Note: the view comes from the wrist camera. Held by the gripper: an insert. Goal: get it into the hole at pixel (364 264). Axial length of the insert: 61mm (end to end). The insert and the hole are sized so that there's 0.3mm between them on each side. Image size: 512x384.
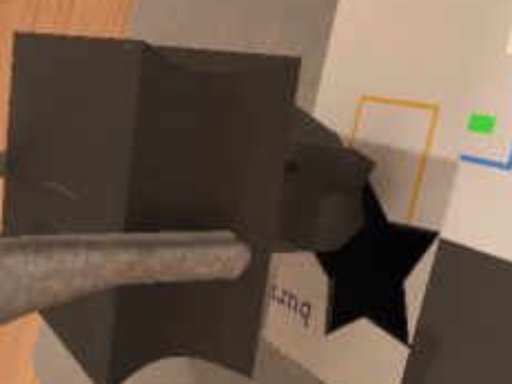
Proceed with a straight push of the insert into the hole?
Not yet. Swing the insert's tail end 5° up in the image, pivoting on its tip. Shift the insert 15.0 mm down in the image and 7.0 mm toward the camera. Then push it straight in.
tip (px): (340, 184)
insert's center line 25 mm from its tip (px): (235, 183)
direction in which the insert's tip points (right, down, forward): [0.91, 0.00, 0.40]
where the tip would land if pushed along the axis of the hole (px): (344, 185)
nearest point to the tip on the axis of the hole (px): (360, 264)
